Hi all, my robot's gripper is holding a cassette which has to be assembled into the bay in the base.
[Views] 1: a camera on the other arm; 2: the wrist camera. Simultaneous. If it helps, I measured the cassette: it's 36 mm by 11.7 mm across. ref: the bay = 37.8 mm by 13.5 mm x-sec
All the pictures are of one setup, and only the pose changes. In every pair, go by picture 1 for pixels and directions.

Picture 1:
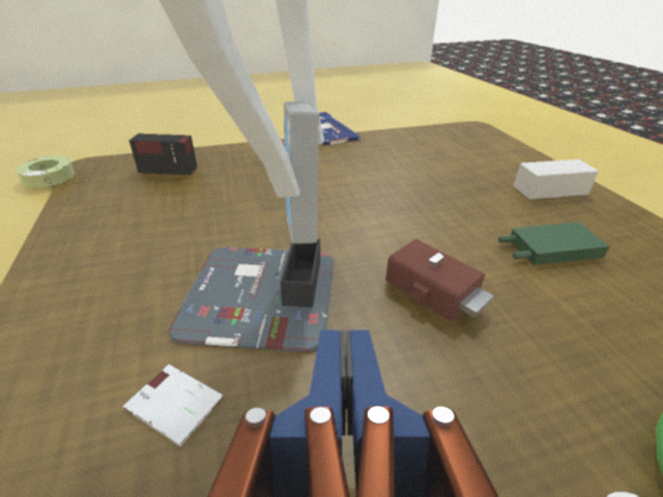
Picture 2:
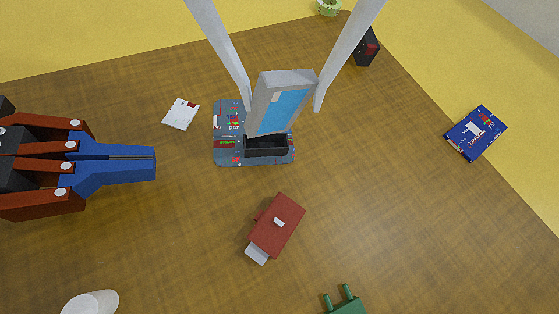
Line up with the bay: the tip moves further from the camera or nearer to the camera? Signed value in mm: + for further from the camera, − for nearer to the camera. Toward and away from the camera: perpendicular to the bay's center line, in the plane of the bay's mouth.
2
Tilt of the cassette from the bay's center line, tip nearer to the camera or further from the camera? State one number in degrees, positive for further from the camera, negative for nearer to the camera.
-9.4
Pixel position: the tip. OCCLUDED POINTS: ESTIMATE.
(300, 228)
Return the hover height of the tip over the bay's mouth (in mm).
21 mm

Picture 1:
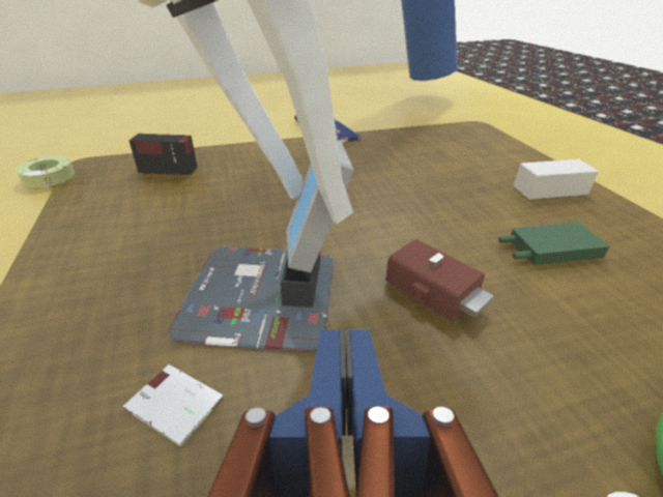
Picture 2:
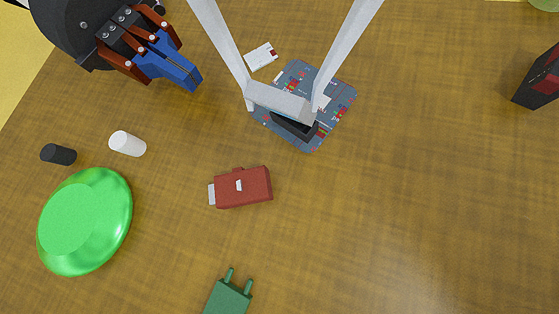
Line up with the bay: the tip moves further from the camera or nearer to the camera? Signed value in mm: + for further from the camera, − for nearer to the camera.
-1
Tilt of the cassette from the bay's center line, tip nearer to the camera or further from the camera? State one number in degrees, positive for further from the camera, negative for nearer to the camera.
-3.3
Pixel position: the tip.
(297, 251)
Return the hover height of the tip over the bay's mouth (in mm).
4 mm
